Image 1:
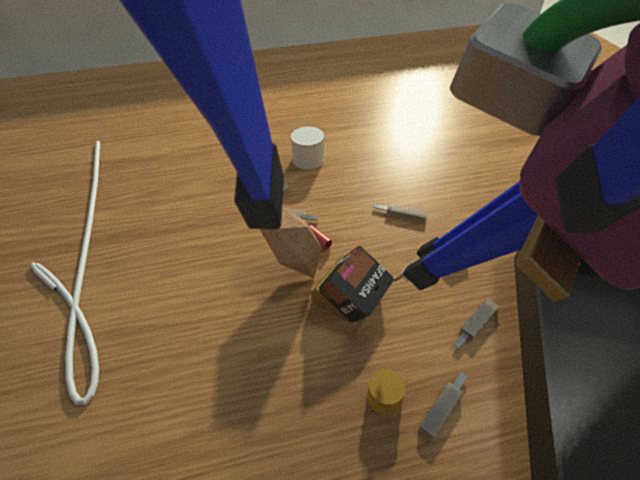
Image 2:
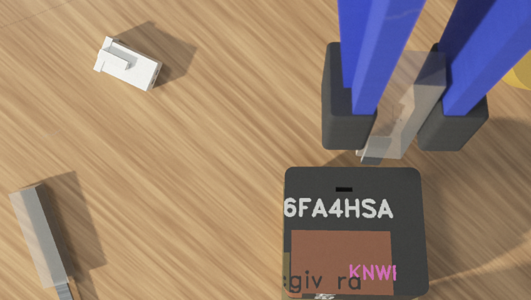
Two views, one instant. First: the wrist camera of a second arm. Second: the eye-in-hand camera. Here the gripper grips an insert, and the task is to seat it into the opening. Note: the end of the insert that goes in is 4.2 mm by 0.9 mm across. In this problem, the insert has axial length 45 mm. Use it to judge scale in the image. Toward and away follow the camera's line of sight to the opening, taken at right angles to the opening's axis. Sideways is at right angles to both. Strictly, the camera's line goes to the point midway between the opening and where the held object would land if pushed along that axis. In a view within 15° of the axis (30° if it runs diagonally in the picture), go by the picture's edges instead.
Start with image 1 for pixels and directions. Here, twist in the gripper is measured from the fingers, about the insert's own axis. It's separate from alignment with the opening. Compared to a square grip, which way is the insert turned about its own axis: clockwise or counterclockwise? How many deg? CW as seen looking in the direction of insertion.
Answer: Clockwise, 4°

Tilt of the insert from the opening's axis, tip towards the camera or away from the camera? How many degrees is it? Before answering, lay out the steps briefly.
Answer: If it were straight, the insert would be seen about 40° from end-on
It's seen about 38° from end-on
Its back end leans 40 - 38 = 2° towards the camera, so its tip points away from the camera
Answer: Away, 2°

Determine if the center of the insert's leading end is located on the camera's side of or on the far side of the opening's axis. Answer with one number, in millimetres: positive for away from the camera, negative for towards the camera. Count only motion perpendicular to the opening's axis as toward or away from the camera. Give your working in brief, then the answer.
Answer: Image 1: tip at (394, 279), opening at (376, 288)
Image 2: tip at (369, 163), opening at (344, 189)
Let g be the gap along the axis, d the offset away from image 1's camera, and s the offset downward in image 1
s ≈ 0.4 mm
In image 1 it looks 12.2 mm out along the axis: 0.6 g + 0.8 d = 12.2
In image 2 it looks 3.7 mm across the axis (right is positive): -1.0 d + 0.06 s = 3.7
Solving: g = 25.2 mm, d = -3.7 mm
Answer: -3.7

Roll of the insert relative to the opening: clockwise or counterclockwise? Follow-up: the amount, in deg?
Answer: Clockwise, 4°

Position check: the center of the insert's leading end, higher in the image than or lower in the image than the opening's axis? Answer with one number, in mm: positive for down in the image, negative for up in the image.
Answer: 0.4

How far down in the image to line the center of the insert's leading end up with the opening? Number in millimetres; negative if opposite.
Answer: -0.4
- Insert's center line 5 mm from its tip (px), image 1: (399, 276)
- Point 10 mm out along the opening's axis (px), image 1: (385, 283)
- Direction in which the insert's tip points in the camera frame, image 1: [-0.41, 0.38, 0.83]
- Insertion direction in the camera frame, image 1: [-0.42, 0.40, 0.82]
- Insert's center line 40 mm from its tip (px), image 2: (407, 81)
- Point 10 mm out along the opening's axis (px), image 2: (347, 178)
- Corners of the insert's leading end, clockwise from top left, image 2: (361, 161), (377, 162), (377, 165), (361, 164)
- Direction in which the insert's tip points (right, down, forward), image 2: [0.03, 0.34, 0.94]
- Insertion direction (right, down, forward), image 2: [0.06, 0.34, 0.94]
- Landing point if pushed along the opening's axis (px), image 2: (357, 192)
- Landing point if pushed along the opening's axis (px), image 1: (373, 291)

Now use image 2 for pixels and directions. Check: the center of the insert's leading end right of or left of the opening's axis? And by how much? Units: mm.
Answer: Right, 3.7 mm

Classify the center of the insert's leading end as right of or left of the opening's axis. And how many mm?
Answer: Right, 3.7 mm
